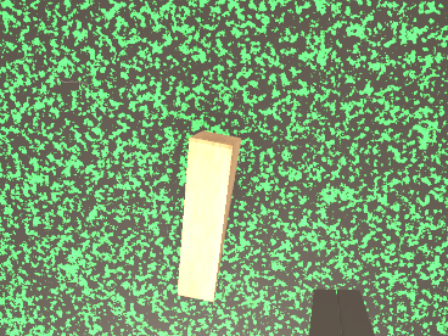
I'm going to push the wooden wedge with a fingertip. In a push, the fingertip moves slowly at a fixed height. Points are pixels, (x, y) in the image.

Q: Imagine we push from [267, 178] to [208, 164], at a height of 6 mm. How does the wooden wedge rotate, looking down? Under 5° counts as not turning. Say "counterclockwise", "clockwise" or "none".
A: counterclockwise
